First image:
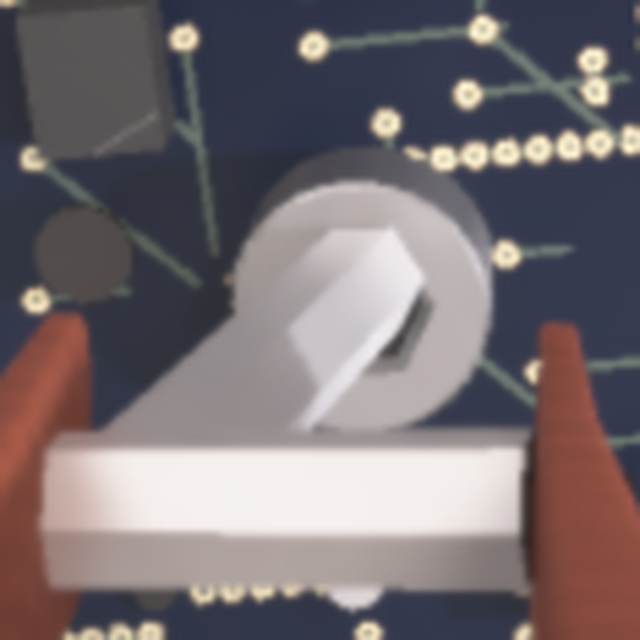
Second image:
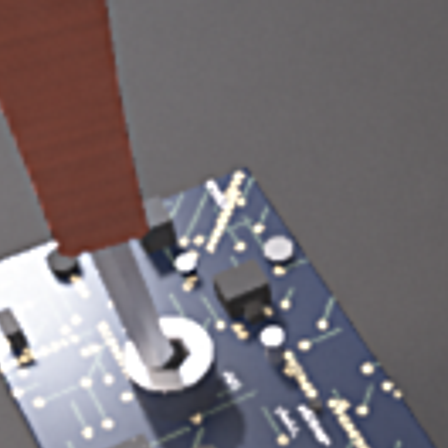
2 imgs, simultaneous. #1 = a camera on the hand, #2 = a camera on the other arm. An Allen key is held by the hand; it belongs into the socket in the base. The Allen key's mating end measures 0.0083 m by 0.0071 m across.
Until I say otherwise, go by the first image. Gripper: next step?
Swing the Allen key's tail end 8.9 deg right and 2.7 deg to the far side, pivoting on its tip. Turn it 2.9 deg counterclockwise, as seen from its tail end. Shift the Allen key 3 mm to the far side. Then slide it straight in.
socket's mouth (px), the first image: [359, 311]
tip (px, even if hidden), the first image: [367, 278]
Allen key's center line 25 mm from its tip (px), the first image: [284, 360]
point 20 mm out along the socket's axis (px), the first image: [338, 403]
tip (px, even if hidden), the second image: [154, 352]
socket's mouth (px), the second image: [167, 352]
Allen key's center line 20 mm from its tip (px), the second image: [130, 297]
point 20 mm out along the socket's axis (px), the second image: [148, 284]
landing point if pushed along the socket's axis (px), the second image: [154, 354]
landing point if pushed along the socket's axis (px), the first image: [367, 275]
